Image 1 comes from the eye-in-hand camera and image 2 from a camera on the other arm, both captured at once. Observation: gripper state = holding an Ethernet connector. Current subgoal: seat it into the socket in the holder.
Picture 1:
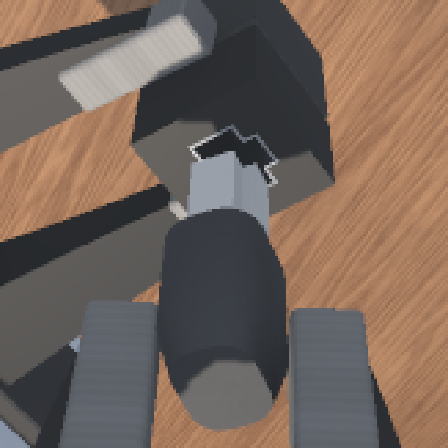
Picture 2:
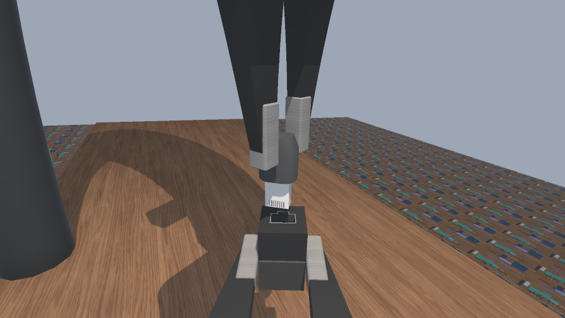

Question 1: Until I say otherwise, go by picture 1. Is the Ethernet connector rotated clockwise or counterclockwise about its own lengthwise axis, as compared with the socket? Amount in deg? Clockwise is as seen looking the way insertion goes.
12° clockwise
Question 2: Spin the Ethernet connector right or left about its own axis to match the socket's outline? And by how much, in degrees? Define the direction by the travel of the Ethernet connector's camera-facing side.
12° left
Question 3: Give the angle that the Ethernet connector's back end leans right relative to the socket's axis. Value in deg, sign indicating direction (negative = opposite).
0
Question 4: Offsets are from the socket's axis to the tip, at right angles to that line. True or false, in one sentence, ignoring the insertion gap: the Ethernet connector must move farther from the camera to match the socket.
True, it must move farther from the camera.
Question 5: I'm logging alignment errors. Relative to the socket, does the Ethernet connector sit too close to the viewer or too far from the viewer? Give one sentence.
It sits too close to the viewer.
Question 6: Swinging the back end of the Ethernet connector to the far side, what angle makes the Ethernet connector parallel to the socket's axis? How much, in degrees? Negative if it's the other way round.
0
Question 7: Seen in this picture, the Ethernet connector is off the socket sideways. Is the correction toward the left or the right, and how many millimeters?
Toward the right, 1 mm
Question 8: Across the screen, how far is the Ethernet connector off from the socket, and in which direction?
1 mm to the left
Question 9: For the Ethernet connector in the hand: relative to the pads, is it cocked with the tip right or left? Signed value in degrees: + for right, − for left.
-1
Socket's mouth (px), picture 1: (233, 165)
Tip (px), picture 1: (227, 185)
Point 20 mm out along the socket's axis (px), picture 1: (230, 258)
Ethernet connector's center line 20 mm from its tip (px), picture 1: (224, 286)
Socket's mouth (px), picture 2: (282, 218)
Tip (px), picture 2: (278, 204)
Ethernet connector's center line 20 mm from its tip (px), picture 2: (278, 167)
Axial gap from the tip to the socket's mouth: 8 mm
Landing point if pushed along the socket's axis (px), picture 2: (278, 217)
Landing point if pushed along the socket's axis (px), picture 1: (228, 152)
